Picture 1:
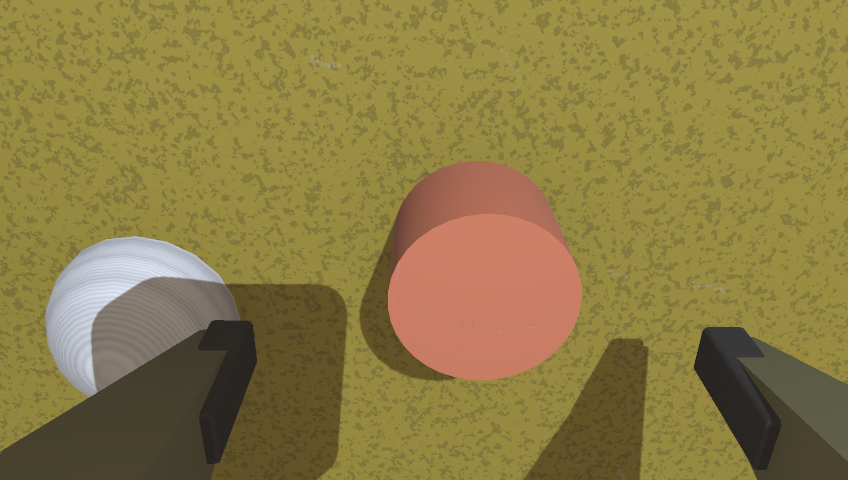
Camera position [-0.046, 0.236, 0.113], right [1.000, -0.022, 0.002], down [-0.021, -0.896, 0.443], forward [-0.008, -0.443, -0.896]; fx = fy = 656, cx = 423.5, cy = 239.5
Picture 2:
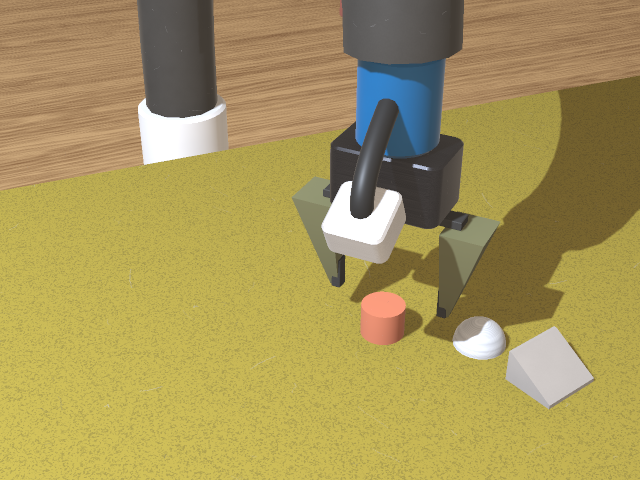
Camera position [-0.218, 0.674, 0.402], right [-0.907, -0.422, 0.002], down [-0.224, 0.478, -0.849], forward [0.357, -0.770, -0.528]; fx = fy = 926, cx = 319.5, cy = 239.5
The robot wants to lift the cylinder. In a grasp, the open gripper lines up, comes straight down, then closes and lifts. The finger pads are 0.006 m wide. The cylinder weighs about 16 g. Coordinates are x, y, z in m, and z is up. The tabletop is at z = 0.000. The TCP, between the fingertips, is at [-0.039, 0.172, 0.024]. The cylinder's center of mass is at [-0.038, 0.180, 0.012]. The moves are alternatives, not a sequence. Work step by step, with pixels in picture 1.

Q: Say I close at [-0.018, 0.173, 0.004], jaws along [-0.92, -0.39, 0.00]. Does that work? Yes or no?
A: Open fingertips: [403, 341] and [768, 205]
Their height above the table: 0.004 m
Way in: clear.
The fingers overlap it by 0.020 m from their tips.
They only catch its edge, so the first finger pushes it aside.
Answer: No

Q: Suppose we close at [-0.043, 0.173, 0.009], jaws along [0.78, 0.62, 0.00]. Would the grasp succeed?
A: Open fingertips: [303, 395] and [612, 176]
Their height above the table: 0.009 m
Way in: clear.
The fingers overlap it by 0.015 m from their tips.
Width at the pads: 0.030 m
Once gripped, the pads press on it head-on.
Weight: about 16 g
Center of mass: [478, 266], 0.002 m horizontally from the middle of where it's gripped
The pads can hold that.
Answer: Yes.

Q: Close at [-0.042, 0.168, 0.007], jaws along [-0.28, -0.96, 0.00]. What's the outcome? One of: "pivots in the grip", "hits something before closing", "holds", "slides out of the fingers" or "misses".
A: Open fingertips: [407, 451] and [515, 132]
Their height above the table: 0.007 m
Way in: clear.
The fingers overlap it by 0.016 m from their tips.
Width at the pads: 0.030 m
Once gripped, the pads press on it head-on.
Weight: about 16 g
Center of mass: [478, 266], 0.000 m horizontally from the middle of where it's gripped
The pads can hold that.
Answer: holds

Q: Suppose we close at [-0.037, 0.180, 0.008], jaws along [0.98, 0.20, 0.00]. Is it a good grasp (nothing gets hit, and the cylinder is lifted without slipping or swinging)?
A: Open fingertips: [285, 292] and [683, 214]
Their height above the table: 0.008 m
Way in: clear.
The fingers overlap it by 0.016 m from their tips.
Width at the pads: 0.030 m
Once gripped, the pads press on it head-on.
Weight: about 16 g
Center of mass: [478, 266], 0.000 m horizontally from the middle of where it's gripped
The pads can hold that.
Answer: Yes

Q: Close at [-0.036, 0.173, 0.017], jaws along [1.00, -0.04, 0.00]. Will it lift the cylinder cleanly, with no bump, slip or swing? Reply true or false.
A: Open fingertips: [280, 315] and [701, 321]
Their height above the table: 0.017 m
Way in: clear.
The fingers overlap it by 0.006 m from their tips.
Width at the pads: 0.029 m
Once gripped, the pads press on it about 10° from head-on.
Weight: about 16 g
Center of mass: [478, 266], 0.007 m horizontally from the middle of where it's gripped
The pads can hold that.
Answer: true
